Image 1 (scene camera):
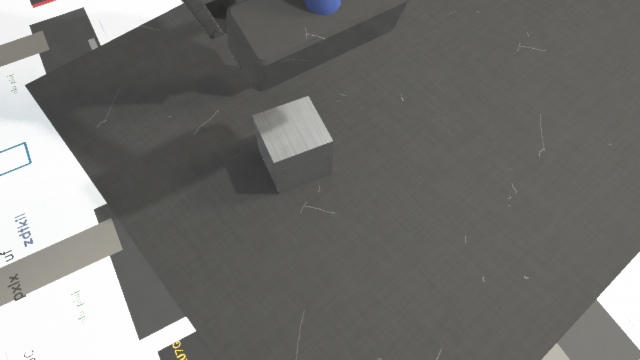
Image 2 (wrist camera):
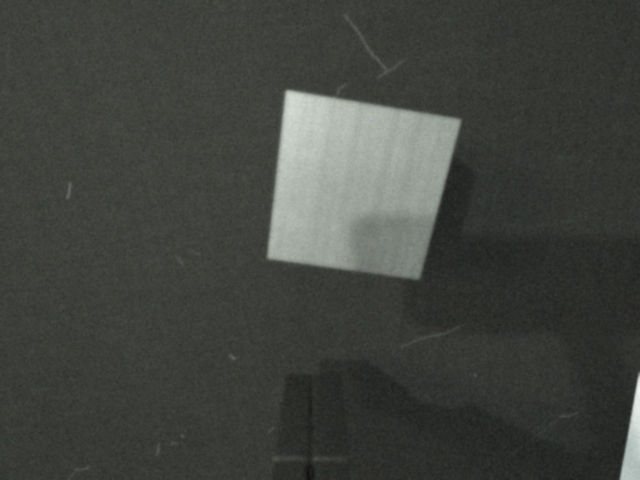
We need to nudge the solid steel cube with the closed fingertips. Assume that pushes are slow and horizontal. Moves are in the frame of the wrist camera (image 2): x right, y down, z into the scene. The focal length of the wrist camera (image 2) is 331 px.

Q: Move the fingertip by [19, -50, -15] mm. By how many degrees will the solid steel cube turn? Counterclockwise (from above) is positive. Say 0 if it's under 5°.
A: 17

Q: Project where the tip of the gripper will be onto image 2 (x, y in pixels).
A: [382, 238]

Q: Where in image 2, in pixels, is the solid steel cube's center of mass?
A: [350, 182]

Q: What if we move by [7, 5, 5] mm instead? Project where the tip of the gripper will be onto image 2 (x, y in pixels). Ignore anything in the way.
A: [335, 409]

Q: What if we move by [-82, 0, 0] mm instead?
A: [45, 402]

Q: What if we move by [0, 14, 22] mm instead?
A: [313, 410]
